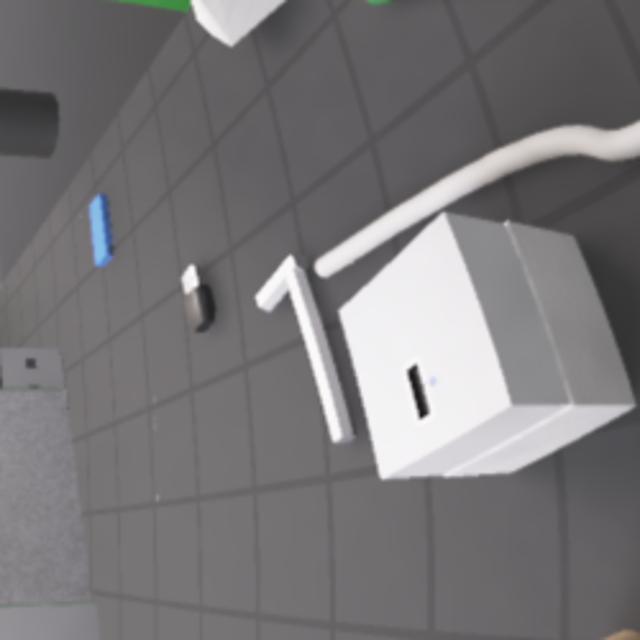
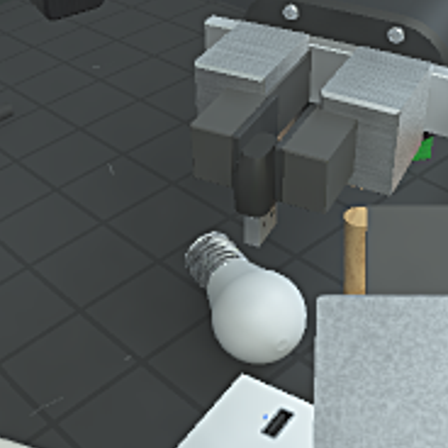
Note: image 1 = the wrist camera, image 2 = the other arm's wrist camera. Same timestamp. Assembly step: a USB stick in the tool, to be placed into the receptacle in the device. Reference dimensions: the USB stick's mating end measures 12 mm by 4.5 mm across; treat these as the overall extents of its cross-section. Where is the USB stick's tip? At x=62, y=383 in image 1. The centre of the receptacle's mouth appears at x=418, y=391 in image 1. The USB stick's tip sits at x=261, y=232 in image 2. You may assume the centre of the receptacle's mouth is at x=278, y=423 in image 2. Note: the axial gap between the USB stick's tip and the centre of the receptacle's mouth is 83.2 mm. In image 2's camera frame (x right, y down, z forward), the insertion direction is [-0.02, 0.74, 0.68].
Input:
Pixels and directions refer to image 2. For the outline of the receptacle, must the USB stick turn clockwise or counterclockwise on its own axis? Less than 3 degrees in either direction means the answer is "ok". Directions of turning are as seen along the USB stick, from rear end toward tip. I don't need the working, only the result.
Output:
clockwise

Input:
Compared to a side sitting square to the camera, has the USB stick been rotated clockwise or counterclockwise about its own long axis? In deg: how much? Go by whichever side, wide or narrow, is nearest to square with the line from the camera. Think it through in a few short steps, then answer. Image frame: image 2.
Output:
Across its tip, its midline runs from x=253, y=230 to x=268, y=234
Square to the camera, that would run from x=252, y=232 to x=269, y=232
So it's rolled about 26° clockwise
Final answer: clockwise, 26 degrees

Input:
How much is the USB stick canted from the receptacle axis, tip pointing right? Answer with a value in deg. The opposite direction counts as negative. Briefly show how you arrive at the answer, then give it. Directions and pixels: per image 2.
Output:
Tip at x=261, y=232
20 mm back along its center line: x=260, y=174
If it were straight, that would be at x=257, y=172
The difference has a component of 3.1 px right
At about 3.78 px/mm, that's 3.1 / 3.78 = 0.8 mm
Its rear end leans asin(0.8 / 20) = 2° that way, so its tip points left
Final answer: -2

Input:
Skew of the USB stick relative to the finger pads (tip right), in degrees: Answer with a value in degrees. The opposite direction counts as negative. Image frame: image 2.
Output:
0
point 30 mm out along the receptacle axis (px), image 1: x=312, y=390
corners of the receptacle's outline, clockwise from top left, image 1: x=404, y=369, x=417, y=360, x=432, y=414, x=418, y=422
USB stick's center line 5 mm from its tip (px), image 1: x=34, y=383
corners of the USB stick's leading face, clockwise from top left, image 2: x=263, y=218, x=277, y=222, x=258, y=247, x=244, y=243
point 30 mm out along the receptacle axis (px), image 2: x=273, y=364
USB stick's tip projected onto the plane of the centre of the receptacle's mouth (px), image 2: x=275, y=422
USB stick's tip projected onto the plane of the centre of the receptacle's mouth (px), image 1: x=420, y=388
